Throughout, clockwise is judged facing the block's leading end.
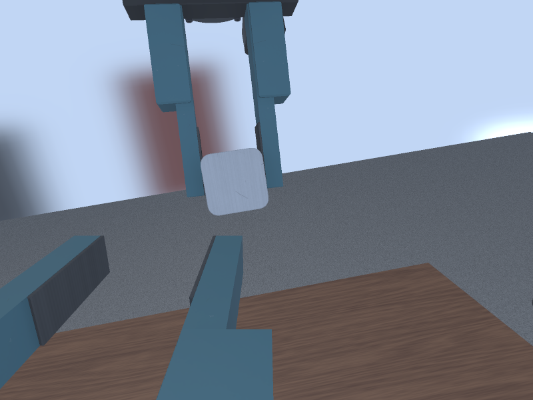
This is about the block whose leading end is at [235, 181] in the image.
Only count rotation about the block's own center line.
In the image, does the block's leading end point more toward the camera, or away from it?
Toward
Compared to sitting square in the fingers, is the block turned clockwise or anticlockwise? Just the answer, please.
Anticlockwise
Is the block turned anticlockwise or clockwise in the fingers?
Anticlockwise
